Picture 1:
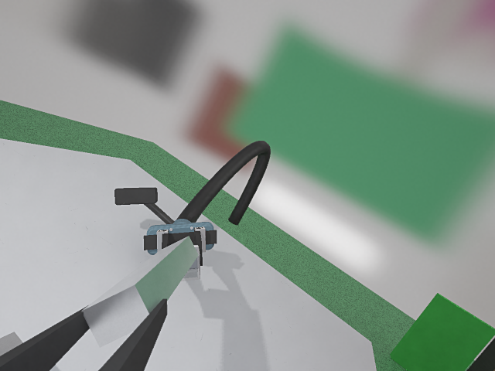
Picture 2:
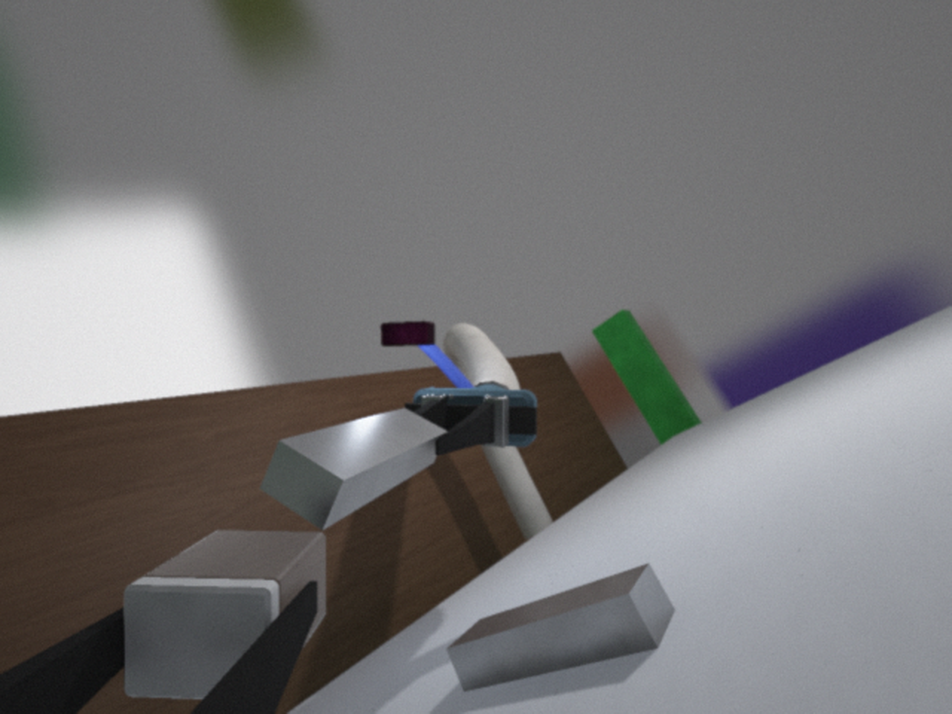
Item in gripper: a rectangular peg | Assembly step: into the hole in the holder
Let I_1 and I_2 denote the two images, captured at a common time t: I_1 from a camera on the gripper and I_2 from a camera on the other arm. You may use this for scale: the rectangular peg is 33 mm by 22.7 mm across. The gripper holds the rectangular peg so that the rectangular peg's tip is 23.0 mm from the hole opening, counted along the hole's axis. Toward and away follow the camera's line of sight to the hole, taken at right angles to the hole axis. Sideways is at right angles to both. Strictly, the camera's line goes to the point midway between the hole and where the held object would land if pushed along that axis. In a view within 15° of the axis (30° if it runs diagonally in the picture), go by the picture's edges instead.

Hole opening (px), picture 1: (182, 268)
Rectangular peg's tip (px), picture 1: (179, 252)
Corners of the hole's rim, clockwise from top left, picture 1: (166, 259), (197, 256), (197, 277), (166, 280)
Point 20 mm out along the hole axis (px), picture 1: (181, 274)
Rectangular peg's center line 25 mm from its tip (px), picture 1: (171, 260)
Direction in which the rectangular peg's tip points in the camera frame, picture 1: [0.01, -0.02, 1.00]
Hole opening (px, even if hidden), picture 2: (269, 573)
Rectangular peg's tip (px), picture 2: (300, 484)
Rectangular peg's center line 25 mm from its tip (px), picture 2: (336, 469)
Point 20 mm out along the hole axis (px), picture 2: (294, 549)
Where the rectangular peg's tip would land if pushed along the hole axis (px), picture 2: (272, 502)
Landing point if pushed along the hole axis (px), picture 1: (180, 246)
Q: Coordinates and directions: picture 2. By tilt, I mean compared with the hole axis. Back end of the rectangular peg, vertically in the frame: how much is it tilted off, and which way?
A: 9°, down
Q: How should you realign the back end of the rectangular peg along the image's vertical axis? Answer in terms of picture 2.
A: Tilt it up
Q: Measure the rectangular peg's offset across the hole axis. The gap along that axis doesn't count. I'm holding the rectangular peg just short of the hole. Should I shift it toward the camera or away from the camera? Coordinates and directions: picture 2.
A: I should shift it away from the camera.
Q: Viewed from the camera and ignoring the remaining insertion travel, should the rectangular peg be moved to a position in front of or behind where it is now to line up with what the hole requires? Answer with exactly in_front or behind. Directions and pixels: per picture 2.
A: behind
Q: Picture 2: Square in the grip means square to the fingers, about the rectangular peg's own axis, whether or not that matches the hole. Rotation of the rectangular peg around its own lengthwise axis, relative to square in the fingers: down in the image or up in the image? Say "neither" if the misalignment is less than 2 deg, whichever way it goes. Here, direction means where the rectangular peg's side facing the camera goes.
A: Down
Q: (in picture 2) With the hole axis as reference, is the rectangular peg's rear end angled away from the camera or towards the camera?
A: Towards
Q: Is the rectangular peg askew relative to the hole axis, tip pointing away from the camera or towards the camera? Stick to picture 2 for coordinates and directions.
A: Away
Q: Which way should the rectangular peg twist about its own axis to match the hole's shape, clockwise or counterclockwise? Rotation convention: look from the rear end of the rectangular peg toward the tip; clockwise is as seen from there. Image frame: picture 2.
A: Clockwise
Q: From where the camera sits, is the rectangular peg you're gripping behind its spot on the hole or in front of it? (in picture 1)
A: In front
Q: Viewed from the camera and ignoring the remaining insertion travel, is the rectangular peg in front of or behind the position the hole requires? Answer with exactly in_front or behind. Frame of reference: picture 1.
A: in_front
